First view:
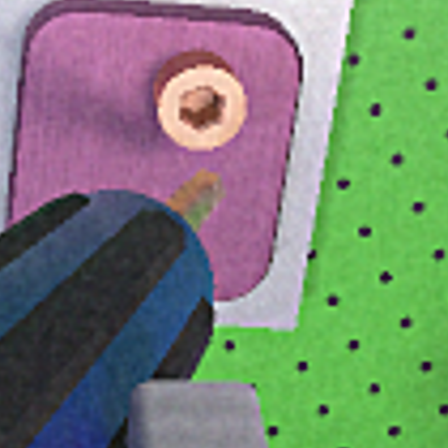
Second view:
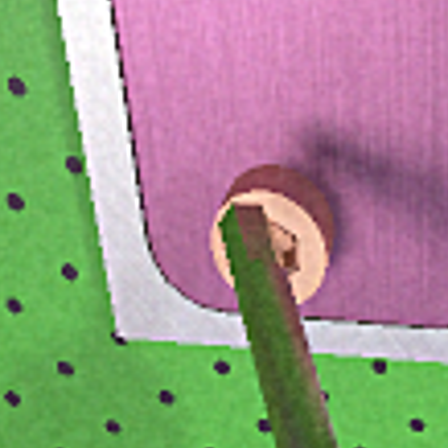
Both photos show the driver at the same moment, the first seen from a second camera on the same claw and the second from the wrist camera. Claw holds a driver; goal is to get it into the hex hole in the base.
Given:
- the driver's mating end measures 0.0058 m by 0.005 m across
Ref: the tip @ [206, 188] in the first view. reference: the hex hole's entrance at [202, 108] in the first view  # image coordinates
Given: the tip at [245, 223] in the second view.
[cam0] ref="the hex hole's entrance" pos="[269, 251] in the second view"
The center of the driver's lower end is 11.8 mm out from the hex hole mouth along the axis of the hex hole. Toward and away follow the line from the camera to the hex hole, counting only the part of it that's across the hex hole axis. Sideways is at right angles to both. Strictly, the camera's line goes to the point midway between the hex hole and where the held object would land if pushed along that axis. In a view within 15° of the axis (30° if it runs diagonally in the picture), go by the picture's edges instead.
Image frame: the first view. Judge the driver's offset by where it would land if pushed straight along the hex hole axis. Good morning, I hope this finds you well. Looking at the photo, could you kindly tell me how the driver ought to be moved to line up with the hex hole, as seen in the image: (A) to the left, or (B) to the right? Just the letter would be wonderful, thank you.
B

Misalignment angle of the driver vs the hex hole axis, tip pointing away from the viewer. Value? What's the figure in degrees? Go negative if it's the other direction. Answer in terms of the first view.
+20

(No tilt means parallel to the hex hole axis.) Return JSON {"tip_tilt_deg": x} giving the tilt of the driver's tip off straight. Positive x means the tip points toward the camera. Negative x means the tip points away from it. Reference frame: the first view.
{"tip_tilt_deg": -20}

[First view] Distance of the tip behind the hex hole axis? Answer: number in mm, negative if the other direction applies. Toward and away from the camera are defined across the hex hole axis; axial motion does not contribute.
+6.9

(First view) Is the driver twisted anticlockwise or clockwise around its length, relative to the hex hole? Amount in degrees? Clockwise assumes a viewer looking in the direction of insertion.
21 degrees anticlockwise

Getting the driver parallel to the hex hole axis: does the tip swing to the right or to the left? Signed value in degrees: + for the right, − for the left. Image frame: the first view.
-10

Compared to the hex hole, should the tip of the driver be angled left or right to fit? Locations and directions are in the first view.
Left.
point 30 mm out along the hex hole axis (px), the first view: [234, 190]
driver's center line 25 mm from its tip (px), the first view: [179, 218]
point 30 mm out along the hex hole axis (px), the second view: [223, 375]
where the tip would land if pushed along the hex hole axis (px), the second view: [262, 180]
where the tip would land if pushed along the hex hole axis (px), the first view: [195, 156]

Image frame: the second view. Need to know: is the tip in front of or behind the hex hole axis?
in front

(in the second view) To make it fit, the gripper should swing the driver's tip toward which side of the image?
Right

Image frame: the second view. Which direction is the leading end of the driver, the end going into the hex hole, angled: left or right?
left
